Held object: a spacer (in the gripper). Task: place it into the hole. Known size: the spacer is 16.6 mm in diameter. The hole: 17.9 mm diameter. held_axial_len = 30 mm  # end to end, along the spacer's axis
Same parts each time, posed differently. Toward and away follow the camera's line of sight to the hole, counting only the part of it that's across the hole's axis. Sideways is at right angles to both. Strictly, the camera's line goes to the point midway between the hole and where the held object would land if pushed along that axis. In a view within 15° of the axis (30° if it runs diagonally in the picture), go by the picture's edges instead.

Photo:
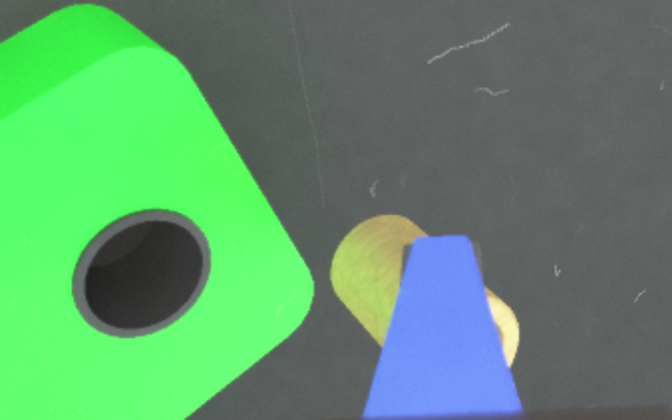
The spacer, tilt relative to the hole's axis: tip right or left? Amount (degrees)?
4 degrees right
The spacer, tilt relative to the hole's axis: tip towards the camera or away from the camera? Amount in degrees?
3 degrees away
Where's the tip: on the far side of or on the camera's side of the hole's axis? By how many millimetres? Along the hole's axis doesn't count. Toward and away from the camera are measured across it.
19.6 mm to the far side
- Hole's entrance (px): x=145, y=275

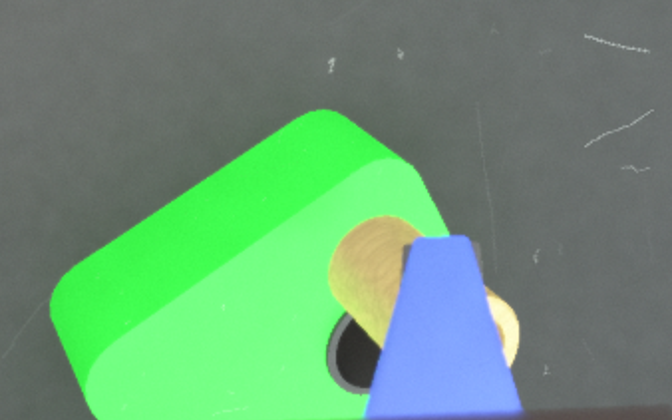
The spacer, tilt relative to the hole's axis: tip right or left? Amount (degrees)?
0 degrees
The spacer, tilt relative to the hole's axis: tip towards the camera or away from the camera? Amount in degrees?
0 degrees
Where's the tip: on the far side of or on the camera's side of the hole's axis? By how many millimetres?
26.0 mm to the camera's side
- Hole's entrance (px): x=380, y=343

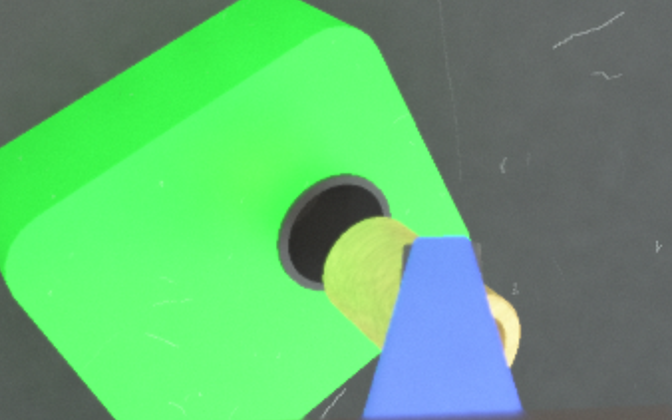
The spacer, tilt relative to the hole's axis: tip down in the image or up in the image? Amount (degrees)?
0 degrees
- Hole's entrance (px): x=337, y=234

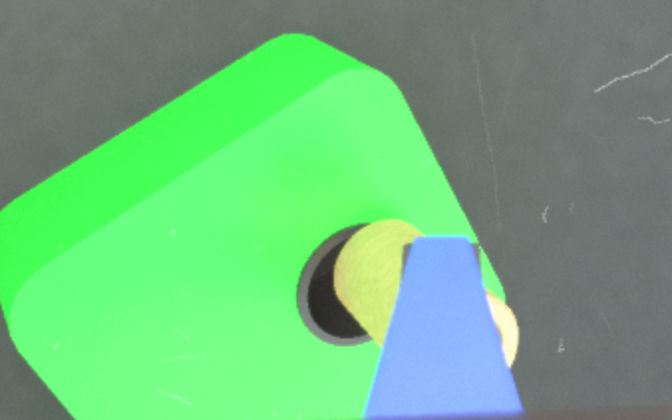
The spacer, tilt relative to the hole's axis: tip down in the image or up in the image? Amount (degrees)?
2 degrees up
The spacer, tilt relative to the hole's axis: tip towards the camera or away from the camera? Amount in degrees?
0 degrees
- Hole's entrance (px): x=359, y=286

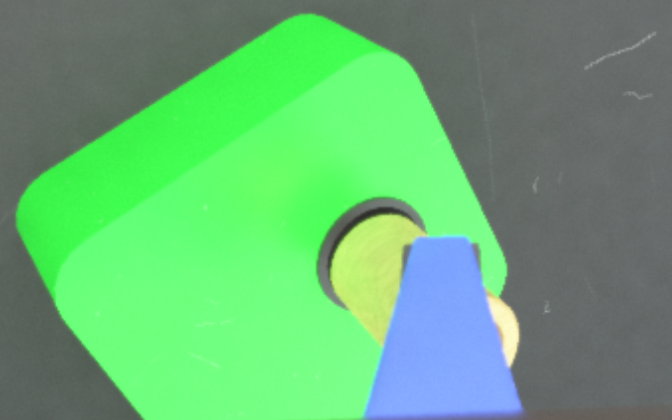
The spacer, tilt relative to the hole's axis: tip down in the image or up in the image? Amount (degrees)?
2 degrees up
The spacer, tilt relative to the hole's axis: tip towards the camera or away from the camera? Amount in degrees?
1 degree away
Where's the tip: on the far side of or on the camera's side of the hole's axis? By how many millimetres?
5.7 mm to the camera's side
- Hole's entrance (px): x=375, y=255

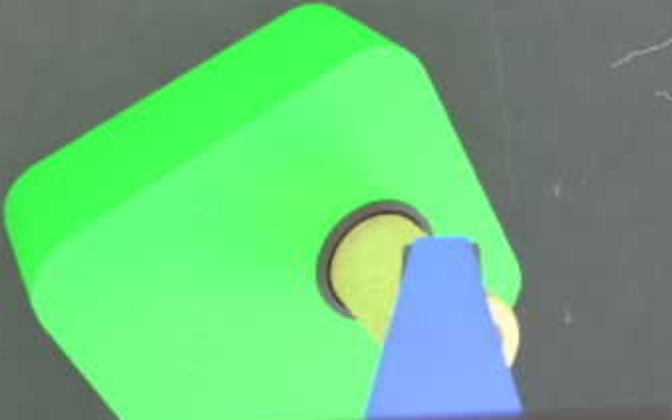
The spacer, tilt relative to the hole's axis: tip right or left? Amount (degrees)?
0 degrees
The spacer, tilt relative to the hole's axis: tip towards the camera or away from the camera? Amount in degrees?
0 degrees
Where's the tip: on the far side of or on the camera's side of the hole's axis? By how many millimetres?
0.0 mm
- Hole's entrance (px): x=378, y=261

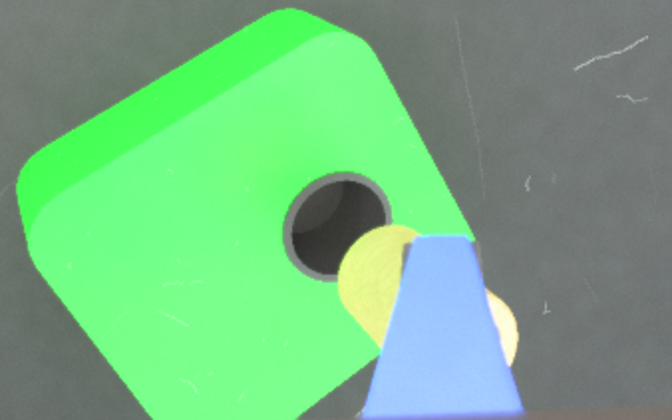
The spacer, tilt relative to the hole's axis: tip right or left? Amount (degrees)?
0 degrees
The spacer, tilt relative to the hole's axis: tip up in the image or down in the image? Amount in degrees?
0 degrees
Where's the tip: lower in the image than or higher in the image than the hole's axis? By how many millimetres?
0.0 mm
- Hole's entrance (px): x=339, y=227

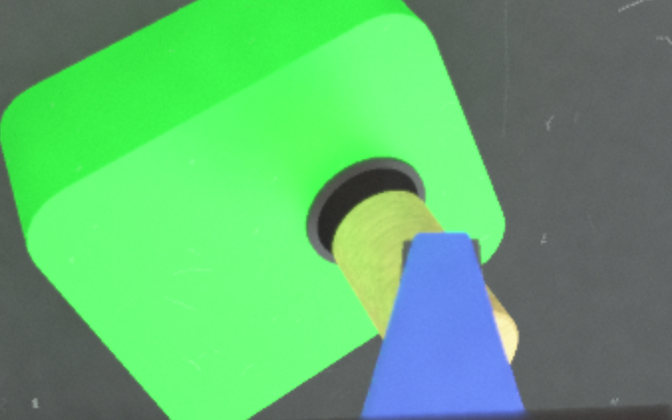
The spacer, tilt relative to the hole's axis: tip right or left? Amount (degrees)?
0 degrees
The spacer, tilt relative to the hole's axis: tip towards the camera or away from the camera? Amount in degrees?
0 degrees
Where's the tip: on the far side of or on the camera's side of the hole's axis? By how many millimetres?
0.1 mm to the camera's side
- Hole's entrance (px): x=368, y=214
